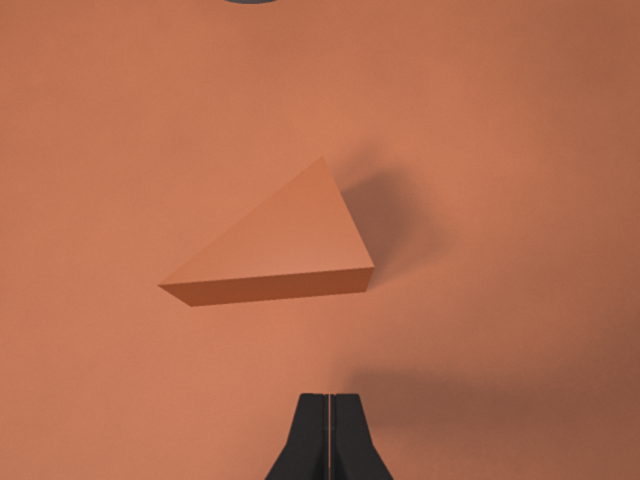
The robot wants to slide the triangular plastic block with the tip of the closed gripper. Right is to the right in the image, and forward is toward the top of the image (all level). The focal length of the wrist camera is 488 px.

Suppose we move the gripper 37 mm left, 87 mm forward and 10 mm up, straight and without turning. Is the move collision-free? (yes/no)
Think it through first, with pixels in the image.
Path of the gripper's tip: [329, 420] to [224, 160]
Height above the table: 15 mm to 25 mm
After 37 mm, a finger hits the triangular plastic block at [259, 286].
Answer: no
